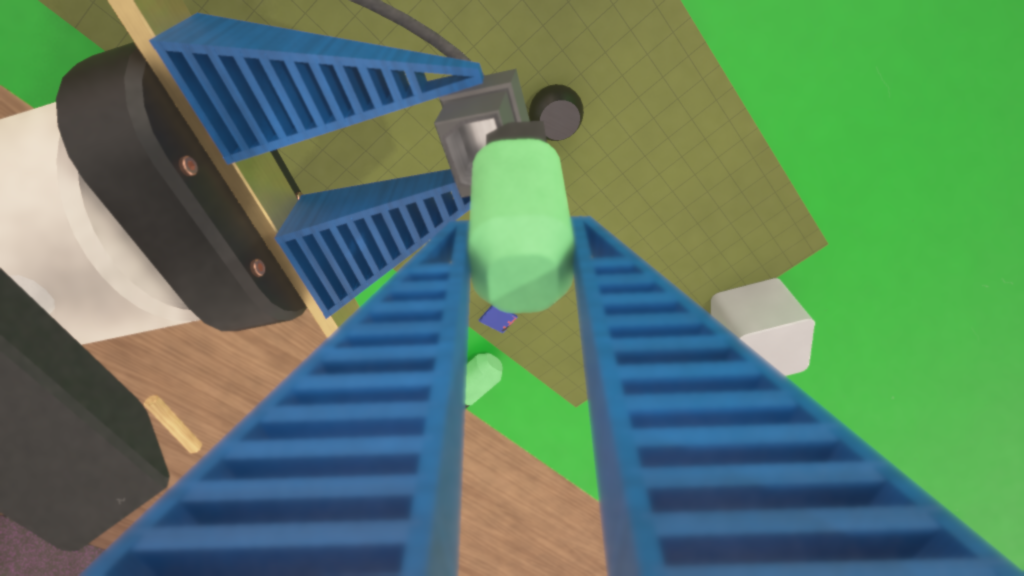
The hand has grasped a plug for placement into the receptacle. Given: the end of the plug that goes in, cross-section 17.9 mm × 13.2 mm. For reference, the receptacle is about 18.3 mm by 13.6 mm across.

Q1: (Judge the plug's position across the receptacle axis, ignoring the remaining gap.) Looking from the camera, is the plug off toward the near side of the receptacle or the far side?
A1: Near side

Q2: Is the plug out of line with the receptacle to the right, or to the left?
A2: right

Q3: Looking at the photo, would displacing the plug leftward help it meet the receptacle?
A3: Yes

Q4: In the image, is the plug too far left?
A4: No

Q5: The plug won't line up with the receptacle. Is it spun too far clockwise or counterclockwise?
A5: It's spun 13° too far clockwise.

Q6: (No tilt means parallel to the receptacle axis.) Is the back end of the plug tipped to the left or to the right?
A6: right
